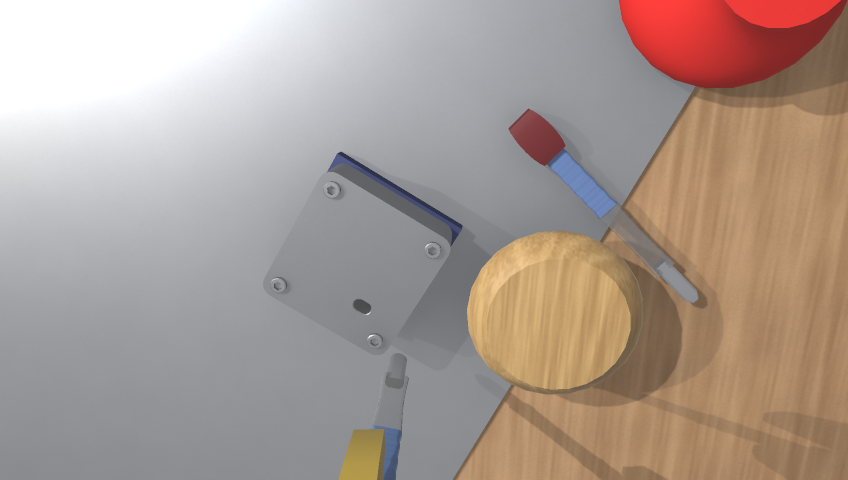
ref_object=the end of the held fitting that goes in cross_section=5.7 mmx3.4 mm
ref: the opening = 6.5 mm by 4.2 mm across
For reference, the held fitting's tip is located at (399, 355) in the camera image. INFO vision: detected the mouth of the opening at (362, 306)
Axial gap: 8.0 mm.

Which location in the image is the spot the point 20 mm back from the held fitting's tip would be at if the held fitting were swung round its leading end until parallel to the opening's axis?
(391, 386)
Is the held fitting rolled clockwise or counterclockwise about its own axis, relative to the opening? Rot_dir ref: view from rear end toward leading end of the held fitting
Counterclockwise
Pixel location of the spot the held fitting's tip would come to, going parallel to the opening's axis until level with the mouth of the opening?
(401, 345)
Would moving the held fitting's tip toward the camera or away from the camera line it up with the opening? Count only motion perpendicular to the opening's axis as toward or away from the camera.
Toward
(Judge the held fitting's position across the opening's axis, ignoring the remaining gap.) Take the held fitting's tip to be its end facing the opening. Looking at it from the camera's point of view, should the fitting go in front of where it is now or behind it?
front
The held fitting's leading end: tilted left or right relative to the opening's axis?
Left
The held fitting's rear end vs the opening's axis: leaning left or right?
Right
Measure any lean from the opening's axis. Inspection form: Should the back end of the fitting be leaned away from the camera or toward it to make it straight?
The back end should be leaned 3° away from the camera.
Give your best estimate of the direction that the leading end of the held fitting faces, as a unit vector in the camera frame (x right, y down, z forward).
[0.03, -0.23, 0.97]
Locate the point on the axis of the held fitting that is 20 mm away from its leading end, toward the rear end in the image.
(394, 383)
